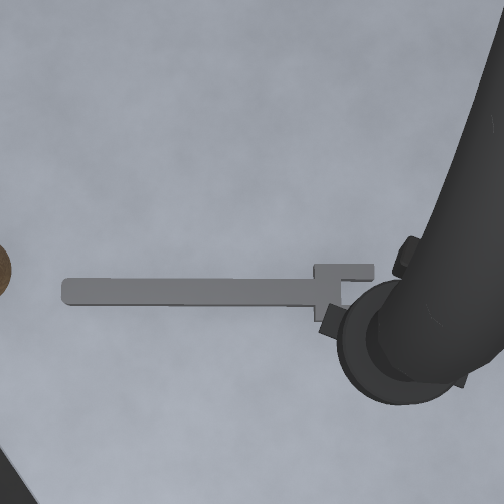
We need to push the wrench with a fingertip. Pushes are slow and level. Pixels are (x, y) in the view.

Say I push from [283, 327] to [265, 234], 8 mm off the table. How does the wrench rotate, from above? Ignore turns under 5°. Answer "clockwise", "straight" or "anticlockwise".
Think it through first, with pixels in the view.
In the view, it goes mostly up.
The center of mass is at [232, 292].
The push's line passes right of the center of mass.
Pushing up, right of the center of mass, turns it counterclockwise.
Answer: anticlockwise
